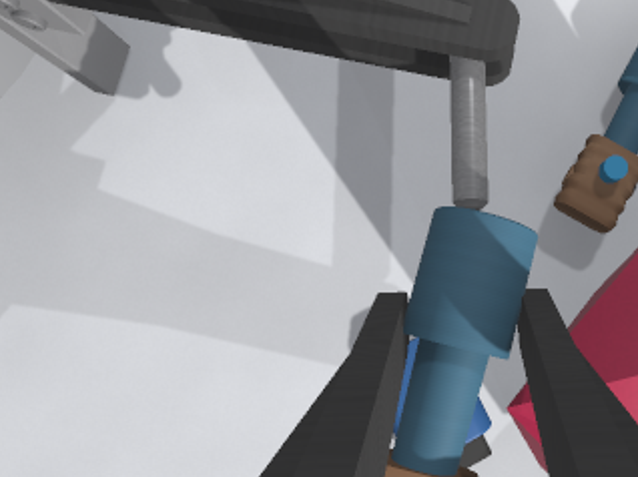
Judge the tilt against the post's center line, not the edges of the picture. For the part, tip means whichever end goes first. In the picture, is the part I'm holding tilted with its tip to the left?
No

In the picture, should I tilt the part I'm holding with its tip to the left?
Yes

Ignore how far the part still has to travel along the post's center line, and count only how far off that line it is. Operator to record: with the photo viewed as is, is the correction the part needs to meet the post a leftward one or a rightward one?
Leftward

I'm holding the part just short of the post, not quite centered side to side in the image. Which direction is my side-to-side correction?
Leftward.
